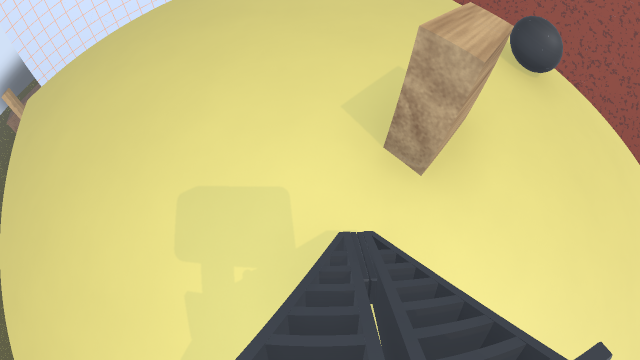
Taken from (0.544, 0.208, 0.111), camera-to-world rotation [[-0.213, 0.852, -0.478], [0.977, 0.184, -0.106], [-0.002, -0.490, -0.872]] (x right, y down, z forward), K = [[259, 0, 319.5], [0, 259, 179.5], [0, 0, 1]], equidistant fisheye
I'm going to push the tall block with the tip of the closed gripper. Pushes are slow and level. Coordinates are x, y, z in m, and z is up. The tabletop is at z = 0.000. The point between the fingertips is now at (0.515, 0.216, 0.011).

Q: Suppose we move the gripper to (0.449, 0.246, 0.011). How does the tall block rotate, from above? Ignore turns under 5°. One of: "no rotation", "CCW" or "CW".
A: no rotation
